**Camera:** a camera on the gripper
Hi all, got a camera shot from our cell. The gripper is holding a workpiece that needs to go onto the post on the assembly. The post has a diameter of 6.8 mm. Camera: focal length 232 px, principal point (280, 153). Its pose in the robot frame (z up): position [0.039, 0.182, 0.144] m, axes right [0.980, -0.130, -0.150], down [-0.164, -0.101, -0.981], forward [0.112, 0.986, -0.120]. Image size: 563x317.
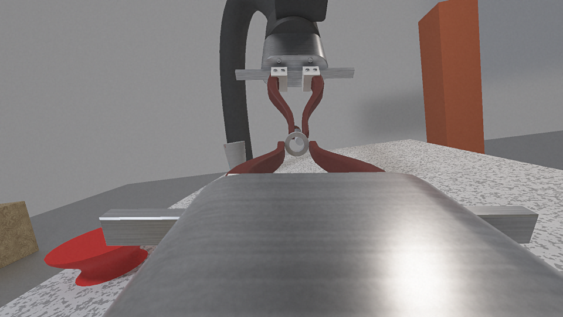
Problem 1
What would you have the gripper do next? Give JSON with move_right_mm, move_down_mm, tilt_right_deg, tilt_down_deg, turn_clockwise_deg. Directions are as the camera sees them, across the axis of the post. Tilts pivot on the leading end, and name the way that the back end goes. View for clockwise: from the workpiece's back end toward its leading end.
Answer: {"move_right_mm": 3.2, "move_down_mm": -0.6, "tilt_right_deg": 0, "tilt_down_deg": 0, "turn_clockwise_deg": 0}
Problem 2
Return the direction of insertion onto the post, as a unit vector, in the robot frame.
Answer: [0.16, 0.99, 0.06]
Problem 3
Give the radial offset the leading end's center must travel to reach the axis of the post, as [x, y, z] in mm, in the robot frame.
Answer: [3.2, -0.5, 0.1]
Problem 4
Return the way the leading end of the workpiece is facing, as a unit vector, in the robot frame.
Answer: [0.16, 0.99, 0.06]
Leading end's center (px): (296, 143)
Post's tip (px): (300, 141)
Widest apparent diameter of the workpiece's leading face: 24 px
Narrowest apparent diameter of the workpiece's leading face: 23 px
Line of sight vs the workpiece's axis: 9°
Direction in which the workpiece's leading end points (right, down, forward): [0.02, -0.19, 0.98]
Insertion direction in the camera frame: [0.02, -0.19, 0.98]
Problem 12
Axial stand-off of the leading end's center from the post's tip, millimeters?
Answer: Hard to tell from nearly end-on: roughly 2 to 21 mm. A side view would settle it.
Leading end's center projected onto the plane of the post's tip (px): (295, 141)
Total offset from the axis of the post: 3.3 mm
